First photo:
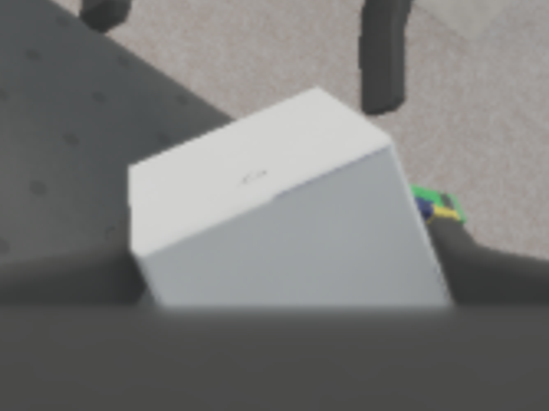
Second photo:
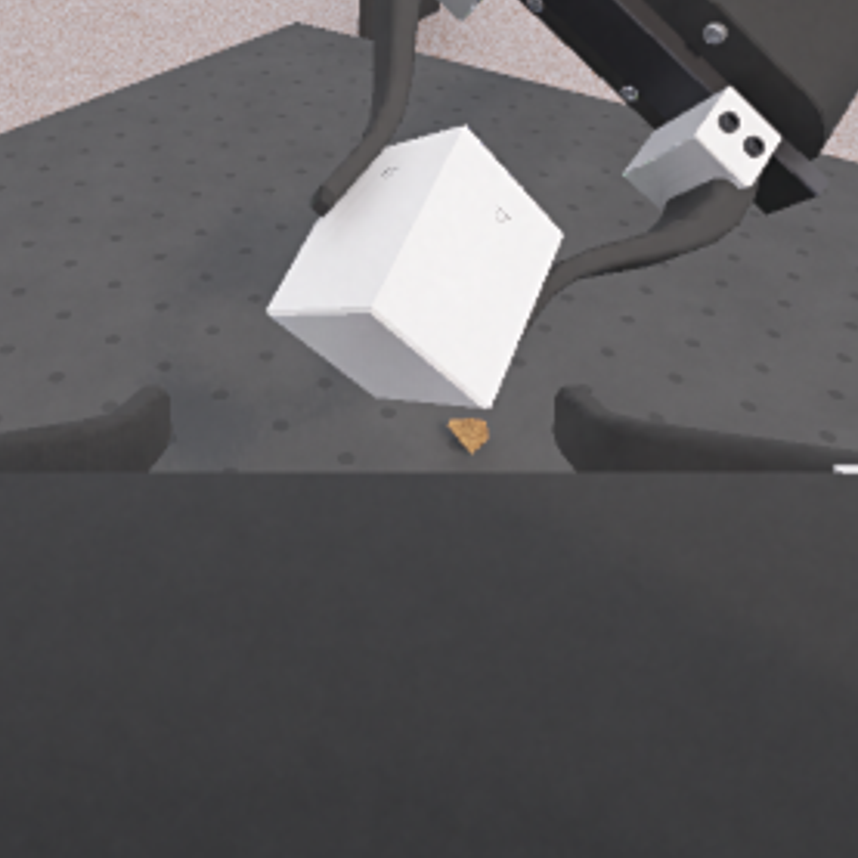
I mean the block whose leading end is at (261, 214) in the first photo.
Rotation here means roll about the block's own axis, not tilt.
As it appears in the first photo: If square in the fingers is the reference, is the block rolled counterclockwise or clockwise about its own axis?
Counterclockwise
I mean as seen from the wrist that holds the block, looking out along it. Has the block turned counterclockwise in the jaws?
Yes
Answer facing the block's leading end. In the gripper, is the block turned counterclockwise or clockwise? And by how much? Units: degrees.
Clockwise, 21 degrees
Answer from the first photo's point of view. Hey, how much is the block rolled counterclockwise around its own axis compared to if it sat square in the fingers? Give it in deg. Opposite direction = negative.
21
